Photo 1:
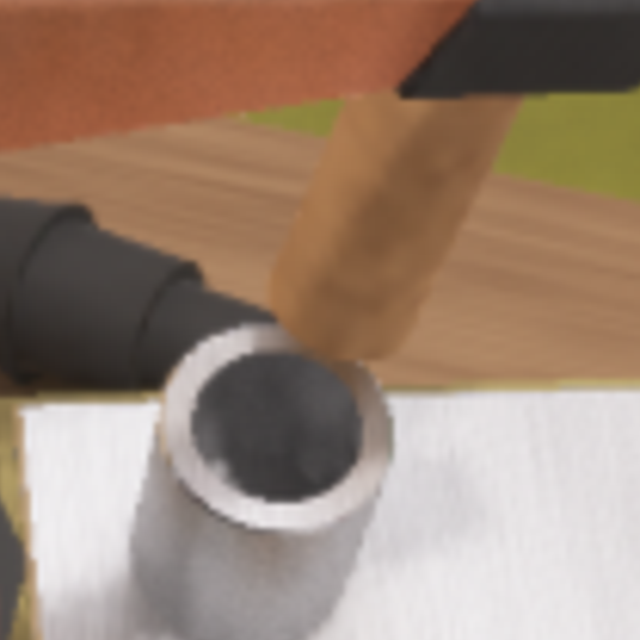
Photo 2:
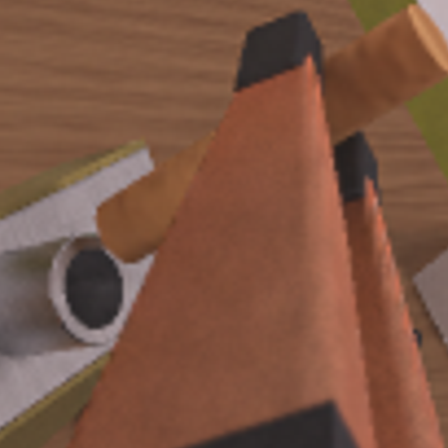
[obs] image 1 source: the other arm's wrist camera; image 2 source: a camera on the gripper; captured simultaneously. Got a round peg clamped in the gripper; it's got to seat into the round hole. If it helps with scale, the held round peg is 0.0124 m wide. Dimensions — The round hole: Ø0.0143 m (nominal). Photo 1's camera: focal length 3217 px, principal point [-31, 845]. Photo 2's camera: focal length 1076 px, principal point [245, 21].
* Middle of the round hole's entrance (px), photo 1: [277, 426]
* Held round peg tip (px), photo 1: [339, 306]
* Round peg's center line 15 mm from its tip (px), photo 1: [402, 167]
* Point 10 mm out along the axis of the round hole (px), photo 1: [296, 362]
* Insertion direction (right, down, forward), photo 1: [-0.06, 0.38, 0.92]
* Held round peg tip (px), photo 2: [120, 231]
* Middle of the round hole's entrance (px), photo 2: [94, 288]
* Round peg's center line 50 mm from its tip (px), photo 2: [345, 92]
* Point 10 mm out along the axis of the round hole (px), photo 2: [134, 280]
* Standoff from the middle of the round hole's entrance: 5.8 mm
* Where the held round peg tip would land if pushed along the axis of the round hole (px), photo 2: [98, 237]
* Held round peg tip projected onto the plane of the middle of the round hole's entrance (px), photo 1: [328, 343]
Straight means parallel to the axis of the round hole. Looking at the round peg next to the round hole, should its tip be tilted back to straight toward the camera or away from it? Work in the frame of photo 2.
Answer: Its tip should be tilted back away from the camera.
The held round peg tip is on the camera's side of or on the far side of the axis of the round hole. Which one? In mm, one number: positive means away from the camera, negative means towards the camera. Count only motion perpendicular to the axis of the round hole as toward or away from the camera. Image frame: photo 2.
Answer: 3.1
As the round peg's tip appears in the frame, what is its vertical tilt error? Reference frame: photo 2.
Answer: Tip tilted down
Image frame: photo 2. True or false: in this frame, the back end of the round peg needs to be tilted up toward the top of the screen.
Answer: False
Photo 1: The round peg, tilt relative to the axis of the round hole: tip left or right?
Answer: Left
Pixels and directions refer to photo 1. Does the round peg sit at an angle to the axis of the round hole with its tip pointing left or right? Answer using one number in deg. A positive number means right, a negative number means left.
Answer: -6
